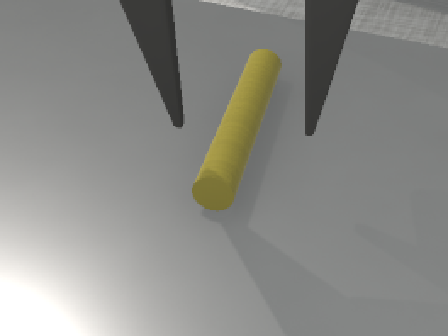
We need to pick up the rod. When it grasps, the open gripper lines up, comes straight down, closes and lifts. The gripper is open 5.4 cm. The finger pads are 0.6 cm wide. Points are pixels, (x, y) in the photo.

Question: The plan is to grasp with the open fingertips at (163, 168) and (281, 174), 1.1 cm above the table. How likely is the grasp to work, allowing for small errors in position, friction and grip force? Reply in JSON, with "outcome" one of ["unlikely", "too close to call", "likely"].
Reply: {"outcome": "too close to call"}
